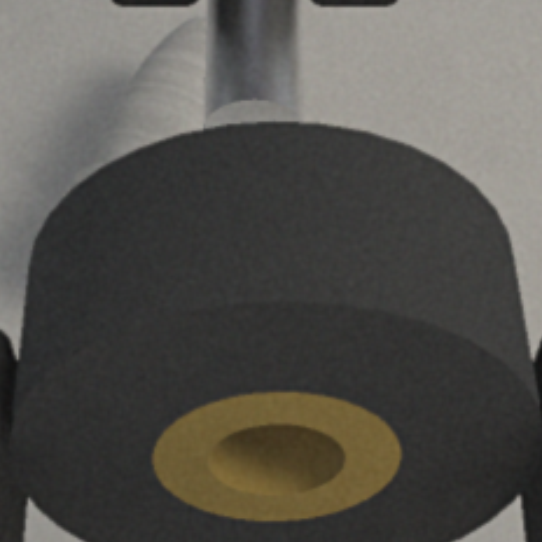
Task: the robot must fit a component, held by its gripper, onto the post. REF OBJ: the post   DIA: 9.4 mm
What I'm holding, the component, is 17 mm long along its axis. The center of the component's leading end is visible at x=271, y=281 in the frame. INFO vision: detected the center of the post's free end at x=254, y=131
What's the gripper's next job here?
Swing the component's back end 7° away from the viewer, pivoting on its leading end. Shift the component 1 mm to the left and 3 mm away from the viewer. Then push it straight on.
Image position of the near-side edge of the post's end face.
x=254, y=99
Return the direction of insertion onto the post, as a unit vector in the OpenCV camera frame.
[0.00, -0.83, 0.56]
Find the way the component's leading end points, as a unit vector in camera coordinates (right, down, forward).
[-0.02, -0.75, 0.66]
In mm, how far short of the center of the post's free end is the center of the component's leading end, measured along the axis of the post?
18 mm
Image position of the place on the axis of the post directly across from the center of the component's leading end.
x=254, y=301
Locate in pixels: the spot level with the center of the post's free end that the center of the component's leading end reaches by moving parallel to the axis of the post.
x=270, y=108
